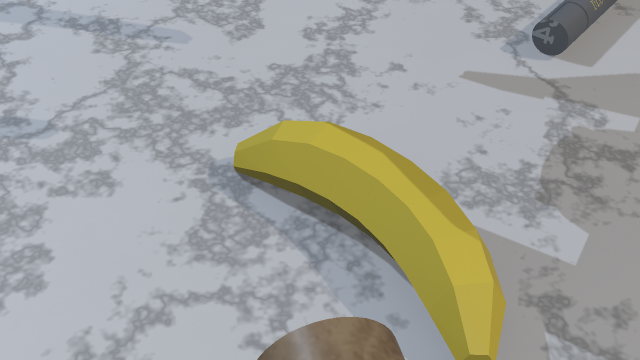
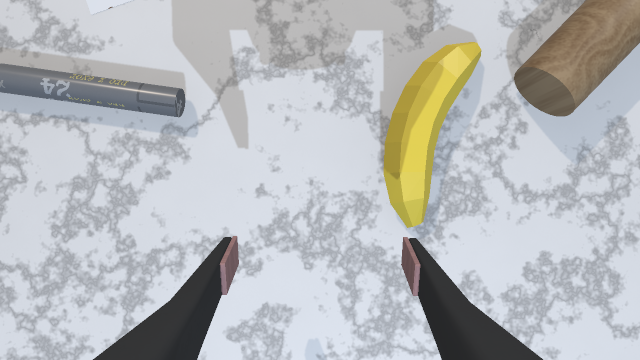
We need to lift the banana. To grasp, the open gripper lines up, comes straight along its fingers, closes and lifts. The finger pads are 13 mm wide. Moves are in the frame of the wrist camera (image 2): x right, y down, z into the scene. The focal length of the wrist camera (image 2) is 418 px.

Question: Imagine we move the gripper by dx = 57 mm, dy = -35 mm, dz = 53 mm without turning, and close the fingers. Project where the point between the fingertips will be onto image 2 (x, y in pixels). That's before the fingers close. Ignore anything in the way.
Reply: (424, 169)

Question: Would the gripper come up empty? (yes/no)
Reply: no

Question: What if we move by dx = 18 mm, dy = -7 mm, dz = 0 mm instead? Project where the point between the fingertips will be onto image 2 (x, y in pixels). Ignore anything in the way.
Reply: (363, 234)

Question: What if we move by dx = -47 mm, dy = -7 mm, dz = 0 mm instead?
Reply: (208, 232)
